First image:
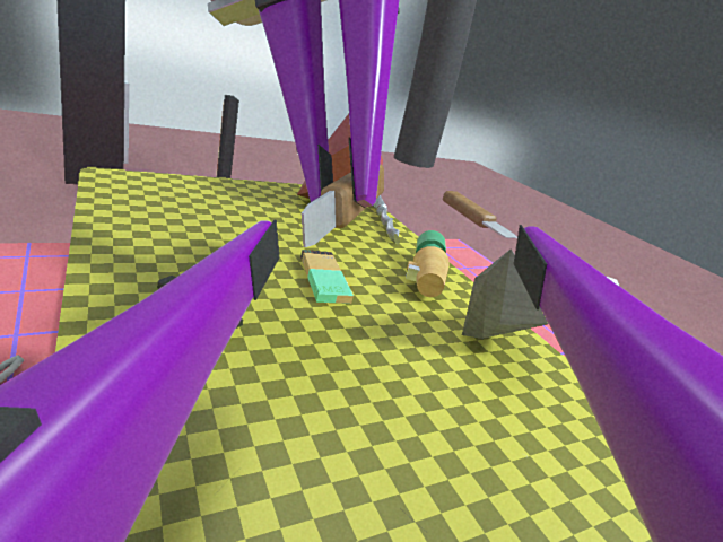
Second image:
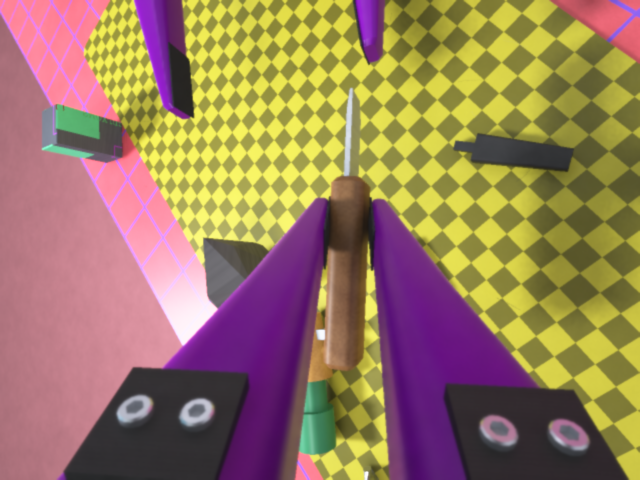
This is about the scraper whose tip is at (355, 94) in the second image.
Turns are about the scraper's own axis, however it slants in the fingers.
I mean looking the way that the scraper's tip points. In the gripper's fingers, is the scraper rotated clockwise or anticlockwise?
Anticlockwise
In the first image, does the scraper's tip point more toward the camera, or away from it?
Toward
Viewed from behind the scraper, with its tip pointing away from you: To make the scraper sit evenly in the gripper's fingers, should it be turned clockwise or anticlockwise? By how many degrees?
13° clockwise
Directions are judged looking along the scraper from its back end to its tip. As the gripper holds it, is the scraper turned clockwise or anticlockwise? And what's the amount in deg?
13° anticlockwise
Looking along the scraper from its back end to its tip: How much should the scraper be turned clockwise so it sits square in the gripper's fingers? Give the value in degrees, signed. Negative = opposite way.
13
